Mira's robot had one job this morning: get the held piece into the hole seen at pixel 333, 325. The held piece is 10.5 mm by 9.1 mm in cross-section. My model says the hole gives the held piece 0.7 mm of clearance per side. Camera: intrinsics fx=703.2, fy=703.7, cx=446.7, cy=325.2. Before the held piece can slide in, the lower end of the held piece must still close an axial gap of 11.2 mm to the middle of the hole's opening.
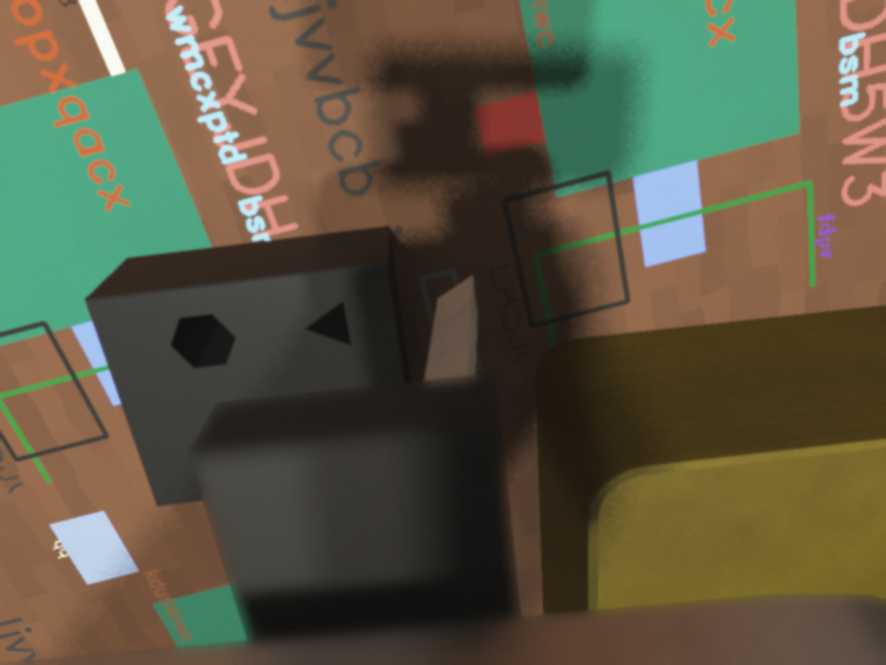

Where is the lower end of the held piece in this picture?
[462, 295]
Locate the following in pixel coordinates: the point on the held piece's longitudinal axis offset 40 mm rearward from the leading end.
[456, 377]
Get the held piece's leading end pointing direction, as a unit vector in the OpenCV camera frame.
[0.05, -0.42, 0.90]
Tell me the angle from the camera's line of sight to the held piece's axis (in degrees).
23°
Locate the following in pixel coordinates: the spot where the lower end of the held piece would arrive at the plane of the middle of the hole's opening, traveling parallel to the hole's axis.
[458, 279]
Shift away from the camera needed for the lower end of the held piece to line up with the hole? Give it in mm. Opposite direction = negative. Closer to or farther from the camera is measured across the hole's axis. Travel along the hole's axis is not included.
12.4
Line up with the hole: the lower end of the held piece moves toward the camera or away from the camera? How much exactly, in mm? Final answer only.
away, 12.4 mm
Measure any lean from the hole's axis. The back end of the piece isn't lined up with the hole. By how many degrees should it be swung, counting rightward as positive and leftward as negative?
+7°
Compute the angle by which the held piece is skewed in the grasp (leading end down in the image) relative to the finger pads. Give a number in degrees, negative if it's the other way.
-1
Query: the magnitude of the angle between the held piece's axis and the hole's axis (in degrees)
7°
